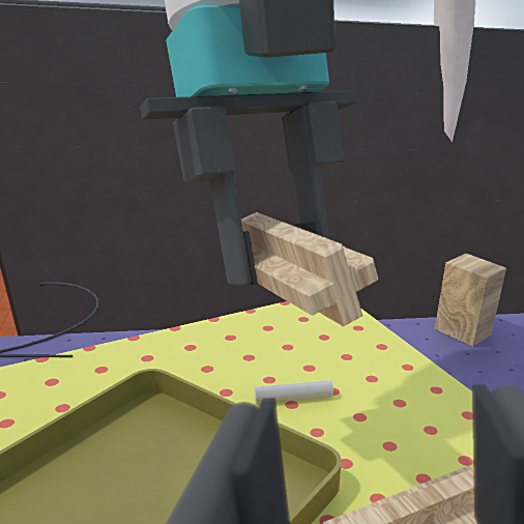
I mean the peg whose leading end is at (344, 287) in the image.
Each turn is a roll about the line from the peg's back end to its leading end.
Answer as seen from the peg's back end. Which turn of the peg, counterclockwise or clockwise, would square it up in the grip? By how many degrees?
Counterclockwise, 16.6 degrees
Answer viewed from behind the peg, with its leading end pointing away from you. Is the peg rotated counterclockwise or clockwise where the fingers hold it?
Clockwise
